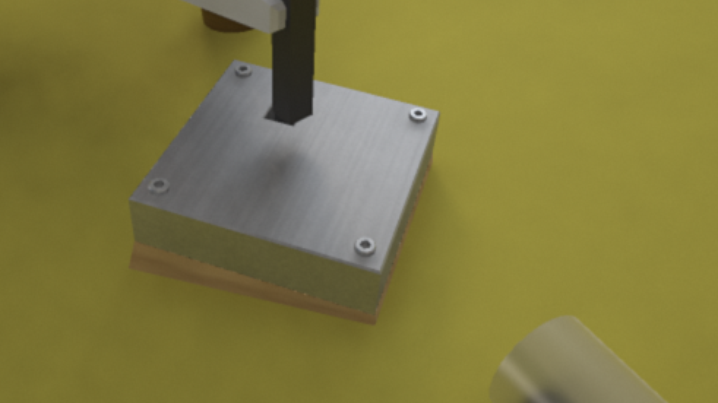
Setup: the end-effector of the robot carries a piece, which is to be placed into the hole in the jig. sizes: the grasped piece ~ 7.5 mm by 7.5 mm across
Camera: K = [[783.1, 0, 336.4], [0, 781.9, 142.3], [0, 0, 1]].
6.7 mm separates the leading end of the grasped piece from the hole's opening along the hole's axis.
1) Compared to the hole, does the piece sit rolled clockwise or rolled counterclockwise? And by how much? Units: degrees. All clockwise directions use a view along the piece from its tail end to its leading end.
33 degrees clockwise
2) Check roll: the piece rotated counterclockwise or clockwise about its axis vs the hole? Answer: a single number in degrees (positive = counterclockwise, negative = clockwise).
-33
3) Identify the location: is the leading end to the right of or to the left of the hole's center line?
right
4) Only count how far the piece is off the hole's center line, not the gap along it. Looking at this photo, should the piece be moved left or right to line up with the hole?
It should be moved left.
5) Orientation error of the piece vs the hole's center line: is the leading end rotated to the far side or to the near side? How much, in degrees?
0 degrees
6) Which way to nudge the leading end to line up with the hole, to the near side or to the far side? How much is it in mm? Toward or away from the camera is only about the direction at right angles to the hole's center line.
9 mm to the far side
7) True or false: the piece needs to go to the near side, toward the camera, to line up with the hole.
False
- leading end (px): (292, 113)
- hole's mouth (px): (284, 112)
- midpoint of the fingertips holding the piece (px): (298, 13)
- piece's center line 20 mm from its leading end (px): (293, 51)
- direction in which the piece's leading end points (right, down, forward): [-0.05, 0.75, 0.66]
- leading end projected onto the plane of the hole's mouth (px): (291, 133)
